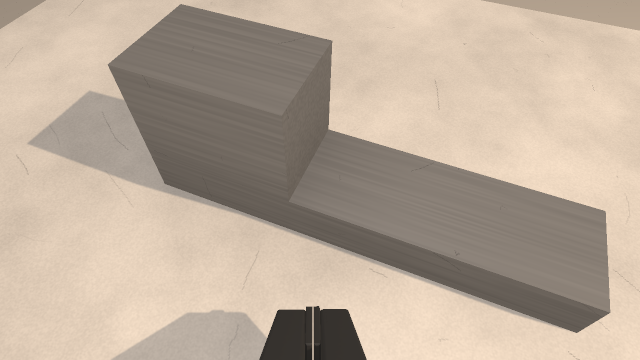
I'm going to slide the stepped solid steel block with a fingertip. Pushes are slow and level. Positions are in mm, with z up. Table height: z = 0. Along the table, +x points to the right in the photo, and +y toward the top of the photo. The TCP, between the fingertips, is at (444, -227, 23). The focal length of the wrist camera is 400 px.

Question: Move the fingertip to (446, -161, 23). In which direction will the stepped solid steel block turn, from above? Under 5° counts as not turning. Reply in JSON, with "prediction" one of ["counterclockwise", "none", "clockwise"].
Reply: {"prediction": "none"}

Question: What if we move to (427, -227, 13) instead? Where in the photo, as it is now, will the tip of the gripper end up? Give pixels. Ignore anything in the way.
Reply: (248, 338)

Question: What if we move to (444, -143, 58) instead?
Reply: (316, 7)

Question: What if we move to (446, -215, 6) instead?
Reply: (319, 306)

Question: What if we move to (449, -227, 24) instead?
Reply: (333, 324)

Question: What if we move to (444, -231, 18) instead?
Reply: (312, 350)
